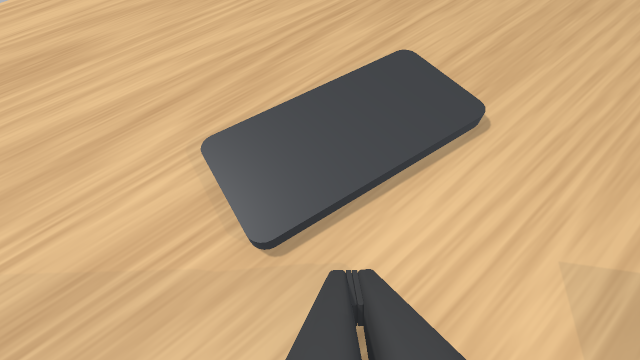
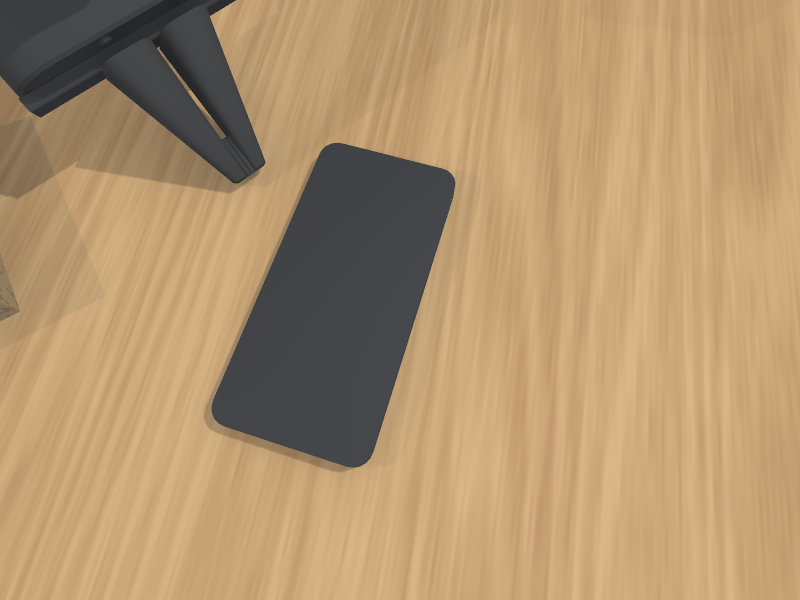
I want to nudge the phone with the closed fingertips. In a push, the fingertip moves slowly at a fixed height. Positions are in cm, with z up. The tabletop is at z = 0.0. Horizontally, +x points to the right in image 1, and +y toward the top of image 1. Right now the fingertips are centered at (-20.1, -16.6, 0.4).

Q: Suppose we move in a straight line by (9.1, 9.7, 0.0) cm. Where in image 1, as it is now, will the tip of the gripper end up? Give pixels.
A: (506, 98)

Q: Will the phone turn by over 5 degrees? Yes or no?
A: No

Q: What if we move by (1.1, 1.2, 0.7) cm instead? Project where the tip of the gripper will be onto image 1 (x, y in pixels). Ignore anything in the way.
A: (379, 242)

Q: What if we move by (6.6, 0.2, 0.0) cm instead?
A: (525, 273)
